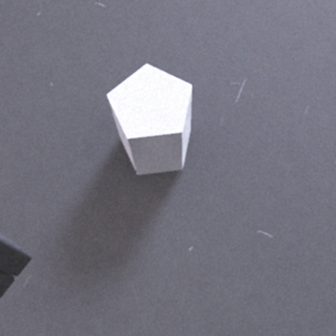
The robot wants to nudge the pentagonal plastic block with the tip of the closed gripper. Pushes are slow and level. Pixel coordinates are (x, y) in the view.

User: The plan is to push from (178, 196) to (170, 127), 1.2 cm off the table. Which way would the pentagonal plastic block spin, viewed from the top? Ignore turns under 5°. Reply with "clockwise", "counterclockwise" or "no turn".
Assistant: counterclockwise
